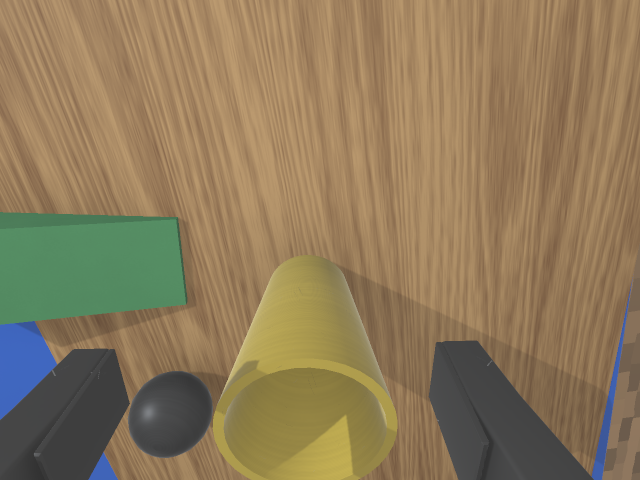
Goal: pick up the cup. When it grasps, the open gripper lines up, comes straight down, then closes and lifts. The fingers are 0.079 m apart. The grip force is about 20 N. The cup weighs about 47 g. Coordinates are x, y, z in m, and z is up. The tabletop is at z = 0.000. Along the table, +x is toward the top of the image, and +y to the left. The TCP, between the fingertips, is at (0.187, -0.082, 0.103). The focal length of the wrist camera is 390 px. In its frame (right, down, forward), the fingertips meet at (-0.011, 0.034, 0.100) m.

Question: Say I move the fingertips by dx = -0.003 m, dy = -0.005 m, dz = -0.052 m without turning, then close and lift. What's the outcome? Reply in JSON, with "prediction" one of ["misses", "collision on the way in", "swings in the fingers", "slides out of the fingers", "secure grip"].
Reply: {"prediction": "slides out of the fingers"}

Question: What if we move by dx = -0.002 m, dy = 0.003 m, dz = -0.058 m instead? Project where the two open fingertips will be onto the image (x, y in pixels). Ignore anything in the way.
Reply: (182, 273) and (383, 269)

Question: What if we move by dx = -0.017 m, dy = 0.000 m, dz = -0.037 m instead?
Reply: (178, 340) and (397, 335)
